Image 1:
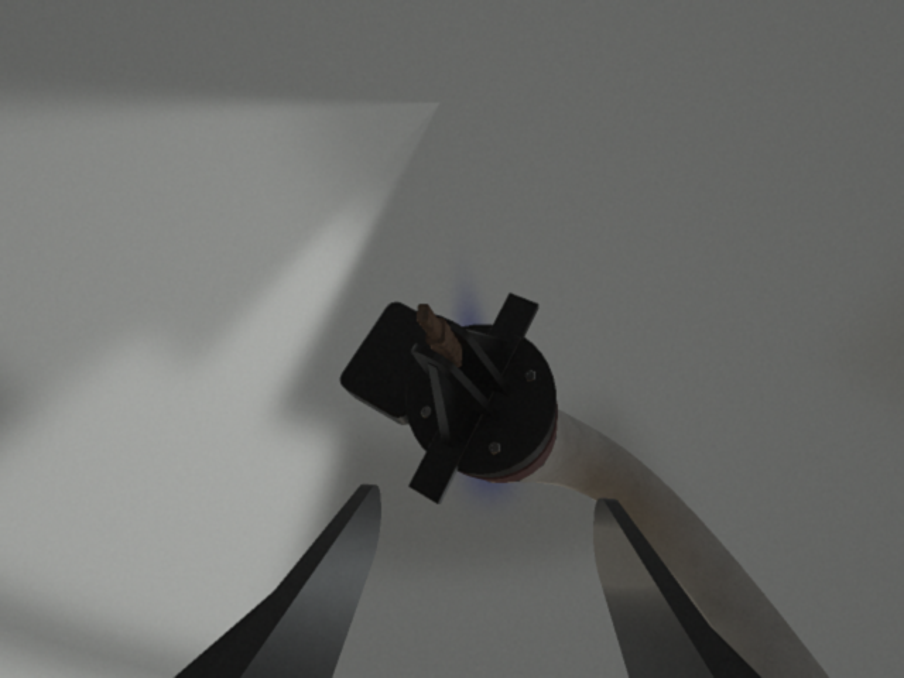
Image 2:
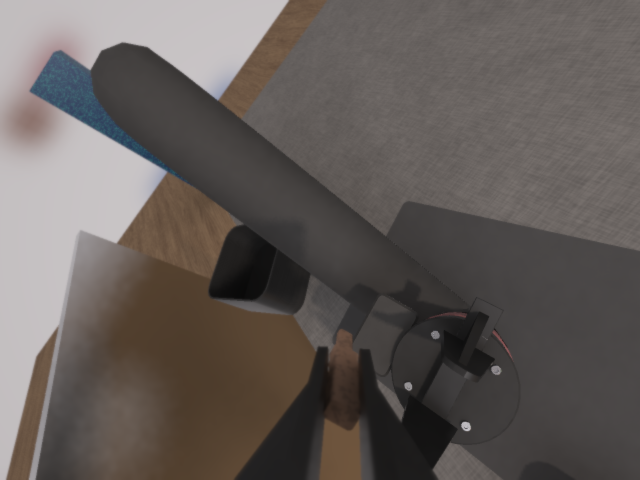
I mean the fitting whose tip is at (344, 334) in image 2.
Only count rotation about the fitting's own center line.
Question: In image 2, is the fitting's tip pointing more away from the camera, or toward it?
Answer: away
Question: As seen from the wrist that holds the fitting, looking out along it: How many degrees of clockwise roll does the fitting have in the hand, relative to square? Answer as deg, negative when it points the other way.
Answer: +27
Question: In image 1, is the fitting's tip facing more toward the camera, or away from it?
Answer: toward
